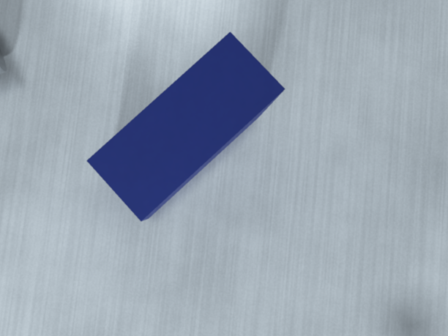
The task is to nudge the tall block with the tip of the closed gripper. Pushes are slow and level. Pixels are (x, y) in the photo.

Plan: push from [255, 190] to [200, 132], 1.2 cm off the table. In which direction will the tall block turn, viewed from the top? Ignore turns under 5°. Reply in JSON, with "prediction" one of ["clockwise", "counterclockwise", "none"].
{"prediction": "counterclockwise"}
